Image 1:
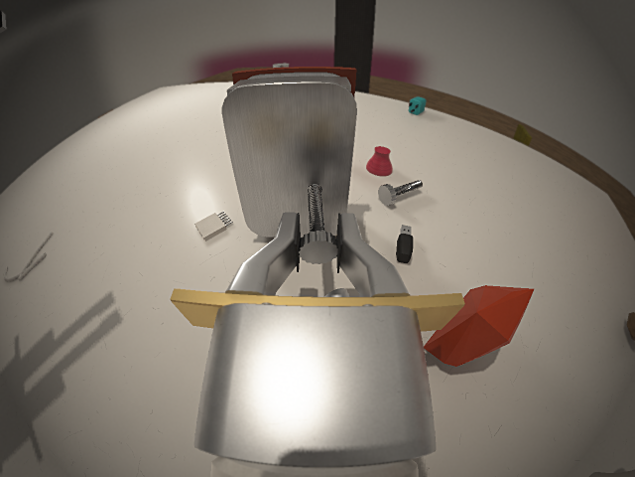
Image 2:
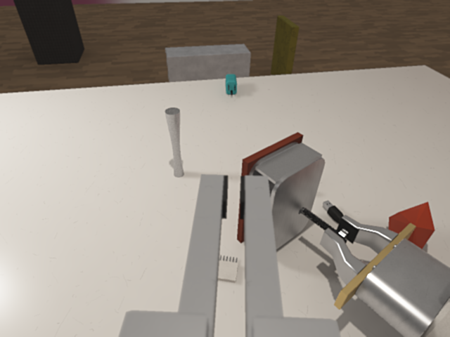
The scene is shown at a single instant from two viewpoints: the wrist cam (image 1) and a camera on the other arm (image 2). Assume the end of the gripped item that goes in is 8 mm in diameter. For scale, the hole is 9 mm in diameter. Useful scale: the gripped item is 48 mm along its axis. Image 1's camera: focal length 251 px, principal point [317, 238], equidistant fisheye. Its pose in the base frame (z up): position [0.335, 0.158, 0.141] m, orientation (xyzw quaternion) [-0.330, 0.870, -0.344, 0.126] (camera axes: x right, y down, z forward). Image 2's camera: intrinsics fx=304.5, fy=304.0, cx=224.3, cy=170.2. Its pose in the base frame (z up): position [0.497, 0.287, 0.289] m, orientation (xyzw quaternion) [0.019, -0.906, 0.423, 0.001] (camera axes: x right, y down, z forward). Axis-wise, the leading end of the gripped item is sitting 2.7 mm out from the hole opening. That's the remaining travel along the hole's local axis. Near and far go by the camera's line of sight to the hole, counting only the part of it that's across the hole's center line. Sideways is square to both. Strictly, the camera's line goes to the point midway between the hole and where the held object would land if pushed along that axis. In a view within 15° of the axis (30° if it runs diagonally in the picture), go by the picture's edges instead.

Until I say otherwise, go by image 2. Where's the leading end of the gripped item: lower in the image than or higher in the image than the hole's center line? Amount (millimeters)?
Higher, 1.5 mm

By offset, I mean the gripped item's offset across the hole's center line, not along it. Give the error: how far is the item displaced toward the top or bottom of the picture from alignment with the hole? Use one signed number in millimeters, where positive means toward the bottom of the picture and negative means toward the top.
-1.5 mm

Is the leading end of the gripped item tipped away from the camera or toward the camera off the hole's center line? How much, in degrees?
Toward, 5°

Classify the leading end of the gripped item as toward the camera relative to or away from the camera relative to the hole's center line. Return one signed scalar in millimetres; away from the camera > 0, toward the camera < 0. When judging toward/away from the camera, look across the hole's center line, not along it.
-2.5

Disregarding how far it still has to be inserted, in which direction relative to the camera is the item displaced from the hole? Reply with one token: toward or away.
toward
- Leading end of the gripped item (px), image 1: [314, 188]
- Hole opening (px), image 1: [314, 189]
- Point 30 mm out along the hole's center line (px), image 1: [313, 223]
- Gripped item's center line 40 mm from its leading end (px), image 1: [317, 239]
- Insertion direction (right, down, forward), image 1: [0.01, -0.73, 0.68]
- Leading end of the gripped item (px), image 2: [303, 210]
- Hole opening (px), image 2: [301, 210]
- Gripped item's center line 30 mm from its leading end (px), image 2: [327, 228]
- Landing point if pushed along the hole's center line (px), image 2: [301, 208]
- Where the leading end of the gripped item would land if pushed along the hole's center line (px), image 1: [314, 185]
